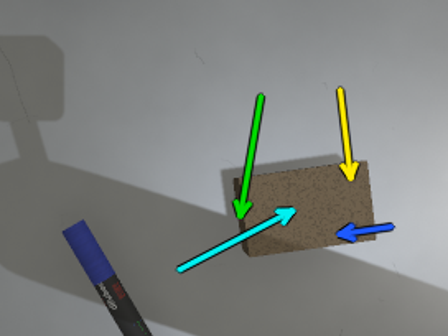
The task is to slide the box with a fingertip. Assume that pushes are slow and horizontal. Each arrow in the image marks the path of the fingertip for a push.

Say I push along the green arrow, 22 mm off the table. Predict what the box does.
It slides, and turns counterclockwise by about 35° (seen from above).
